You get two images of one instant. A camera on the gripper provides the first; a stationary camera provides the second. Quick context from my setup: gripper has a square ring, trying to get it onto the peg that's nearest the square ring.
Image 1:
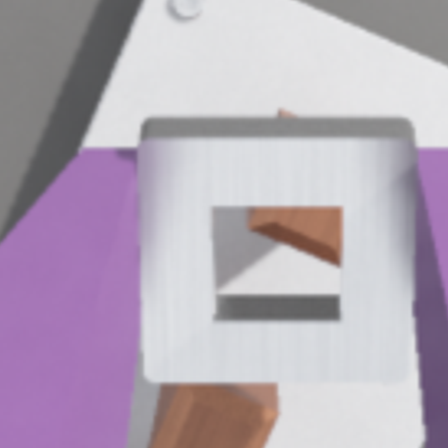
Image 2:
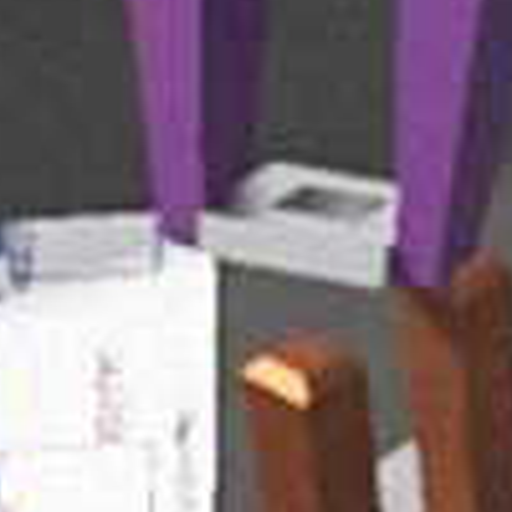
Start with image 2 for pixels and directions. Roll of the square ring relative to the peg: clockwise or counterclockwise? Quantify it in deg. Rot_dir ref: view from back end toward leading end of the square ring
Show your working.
Across its leading end, its midline runs from [233, 229] to [422, 264]
Matched to the peg, that would run from [256, 220] to [399, 273]
So it's rolled about 24° counterclockwise
=> 24° counterclockwise
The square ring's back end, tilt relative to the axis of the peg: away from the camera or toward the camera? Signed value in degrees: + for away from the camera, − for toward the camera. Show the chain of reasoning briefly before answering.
If it were straight, the square ring would be seen about 55° from end-on
It's seen about 72° from end-on
Its back end leans 72 - 55 = 17° away from the camera, so its leading end points toward the camera
=> 17
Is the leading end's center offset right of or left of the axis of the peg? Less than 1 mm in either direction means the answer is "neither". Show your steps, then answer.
Leading end at [327, 246], peg at [303, 355]
Gap along the axis ≈ 17.0 mm
Pushed straight on, it lands at [340, 355]
Its miss has a component of 36.8 px right
Scale that way ≈ 7.98 px/mm
Offset = 36.8 / 7.98 = 4.6 mm
=> right
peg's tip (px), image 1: [317, 203]
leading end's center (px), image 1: [277, 237]
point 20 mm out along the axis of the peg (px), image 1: [325, 226]
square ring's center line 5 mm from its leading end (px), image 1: [277, 261]
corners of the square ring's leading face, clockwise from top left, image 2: [191, 254], [272, 204], [458, 238], [384, 290]
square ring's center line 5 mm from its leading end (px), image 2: [329, 208]
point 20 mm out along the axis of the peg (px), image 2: [287, 228]
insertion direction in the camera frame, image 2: [-0.05, 0.77, 0.64]
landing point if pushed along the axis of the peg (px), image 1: [274, 218]
